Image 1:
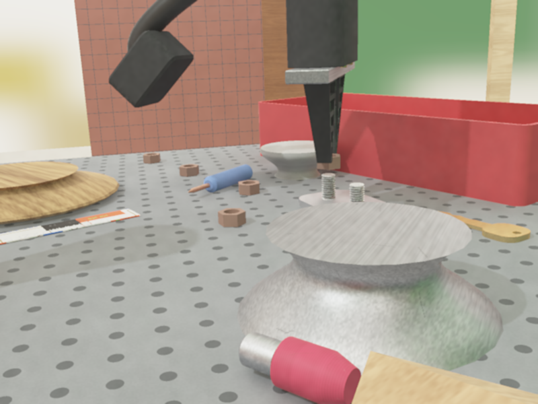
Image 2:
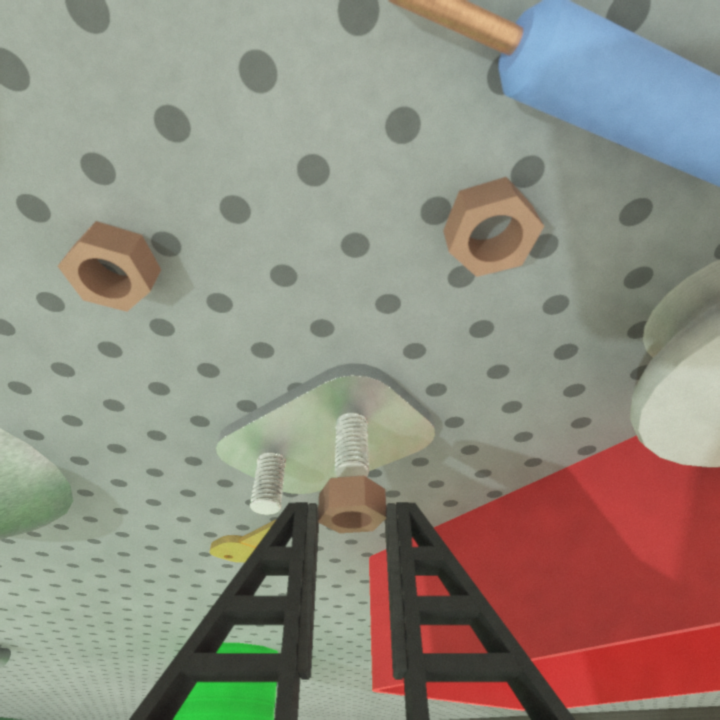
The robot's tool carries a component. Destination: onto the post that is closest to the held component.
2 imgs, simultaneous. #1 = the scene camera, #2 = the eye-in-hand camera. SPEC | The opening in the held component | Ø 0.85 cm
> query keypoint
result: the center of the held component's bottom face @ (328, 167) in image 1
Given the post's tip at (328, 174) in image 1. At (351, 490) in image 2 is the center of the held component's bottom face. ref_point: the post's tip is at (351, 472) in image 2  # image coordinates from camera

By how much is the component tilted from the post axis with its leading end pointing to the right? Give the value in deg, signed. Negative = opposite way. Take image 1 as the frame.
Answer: 0.0
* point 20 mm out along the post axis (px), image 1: (328, 139)
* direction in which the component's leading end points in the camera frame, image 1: [0.04, 0.97, 0.26]
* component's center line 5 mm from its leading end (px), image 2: (351, 511)
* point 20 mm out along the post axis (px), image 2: (351, 564)
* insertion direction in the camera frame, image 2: [0.00, -0.72, 0.69]
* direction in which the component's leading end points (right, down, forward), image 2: [0.00, -0.72, 0.69]
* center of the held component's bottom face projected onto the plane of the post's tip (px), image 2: (351, 472)
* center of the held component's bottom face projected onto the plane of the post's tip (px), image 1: (328, 174)
